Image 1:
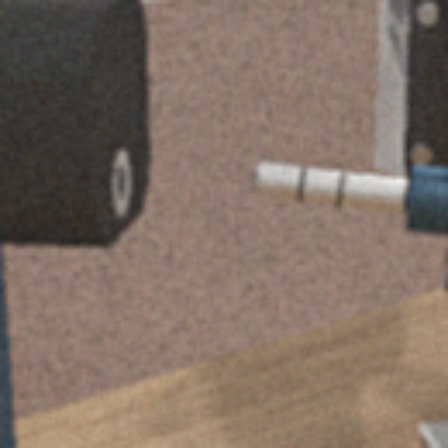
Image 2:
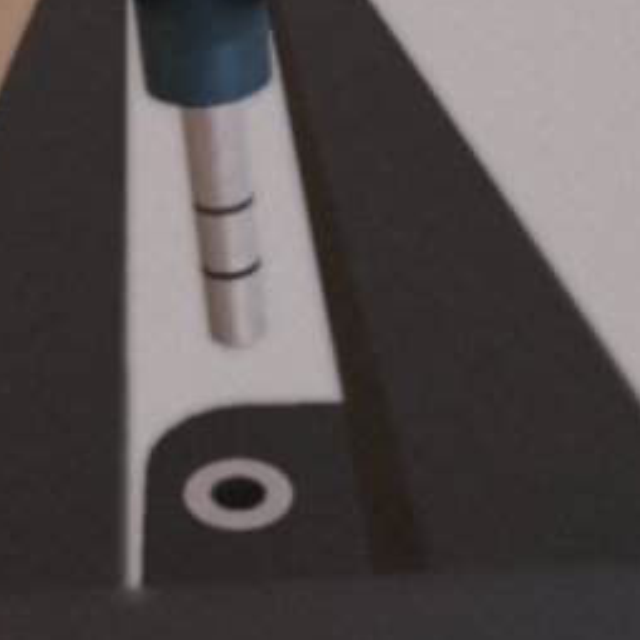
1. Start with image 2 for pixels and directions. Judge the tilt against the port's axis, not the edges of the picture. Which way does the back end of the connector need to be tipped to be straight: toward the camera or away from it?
The back end needs to be tipped away from the camera.
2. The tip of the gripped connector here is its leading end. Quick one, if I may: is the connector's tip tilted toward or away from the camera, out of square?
Away
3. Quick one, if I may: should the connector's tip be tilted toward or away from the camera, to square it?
Toward
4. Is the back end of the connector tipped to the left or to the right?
left
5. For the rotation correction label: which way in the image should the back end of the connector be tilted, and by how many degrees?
Right, 5.6°
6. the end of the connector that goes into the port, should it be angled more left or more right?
left
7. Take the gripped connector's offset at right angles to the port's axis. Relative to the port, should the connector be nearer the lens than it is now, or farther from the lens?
Farther
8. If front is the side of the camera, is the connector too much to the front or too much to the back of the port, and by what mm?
Too much to the front, 6.0 mm.
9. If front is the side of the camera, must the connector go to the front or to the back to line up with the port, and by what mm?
To the back, 6.0 mm.
